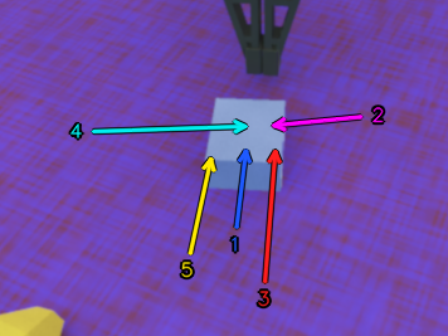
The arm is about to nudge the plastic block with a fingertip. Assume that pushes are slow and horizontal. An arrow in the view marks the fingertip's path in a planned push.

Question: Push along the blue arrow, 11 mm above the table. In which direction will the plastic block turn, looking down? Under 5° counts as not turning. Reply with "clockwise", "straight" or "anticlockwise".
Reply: straight

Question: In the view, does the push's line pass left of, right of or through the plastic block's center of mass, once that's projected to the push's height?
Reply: Through it

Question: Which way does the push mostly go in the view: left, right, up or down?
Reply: up

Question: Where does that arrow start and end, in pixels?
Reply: From [236, 226] to [245, 151]
